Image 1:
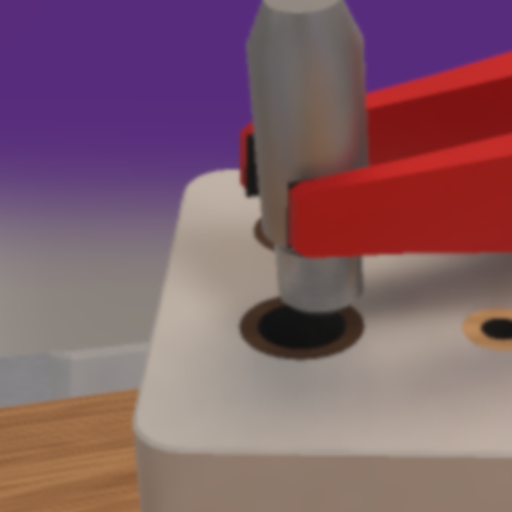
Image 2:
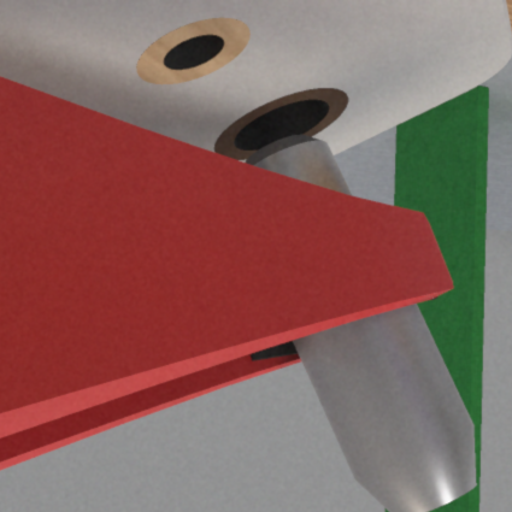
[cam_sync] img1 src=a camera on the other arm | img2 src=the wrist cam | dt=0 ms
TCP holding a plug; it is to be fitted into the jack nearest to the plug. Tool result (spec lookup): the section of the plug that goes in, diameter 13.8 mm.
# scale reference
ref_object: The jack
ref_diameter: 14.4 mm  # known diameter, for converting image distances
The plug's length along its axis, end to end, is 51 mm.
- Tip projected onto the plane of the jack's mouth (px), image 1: (322, 321)
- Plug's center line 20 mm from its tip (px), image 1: (314, 189)
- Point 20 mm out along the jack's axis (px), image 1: (300, 216)
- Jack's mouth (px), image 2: (281, 125)
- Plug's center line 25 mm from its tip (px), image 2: (352, 317)
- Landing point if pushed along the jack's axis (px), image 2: (265, 125)

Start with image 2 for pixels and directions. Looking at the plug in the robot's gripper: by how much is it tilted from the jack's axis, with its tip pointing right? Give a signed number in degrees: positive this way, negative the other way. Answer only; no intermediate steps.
-2

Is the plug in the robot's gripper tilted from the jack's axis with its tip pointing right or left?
Left
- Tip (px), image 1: (321, 299)
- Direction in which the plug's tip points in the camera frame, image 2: [-0.41, -0.90, 0.14]
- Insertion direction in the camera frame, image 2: [-0.37, -0.91, 0.17]

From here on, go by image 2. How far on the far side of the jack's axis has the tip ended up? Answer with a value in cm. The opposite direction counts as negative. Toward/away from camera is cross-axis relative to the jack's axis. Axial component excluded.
-0.3

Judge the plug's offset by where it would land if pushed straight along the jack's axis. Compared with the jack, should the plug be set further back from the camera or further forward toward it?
Further back
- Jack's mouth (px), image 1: (301, 326)
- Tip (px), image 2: (276, 152)

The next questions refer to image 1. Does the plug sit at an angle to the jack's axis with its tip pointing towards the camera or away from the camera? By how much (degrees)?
2° away

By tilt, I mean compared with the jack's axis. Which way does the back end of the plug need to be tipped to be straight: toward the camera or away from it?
The back end needs to be tipped away from the camera.

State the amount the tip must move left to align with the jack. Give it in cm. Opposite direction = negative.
0.3

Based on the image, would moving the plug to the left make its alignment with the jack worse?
No
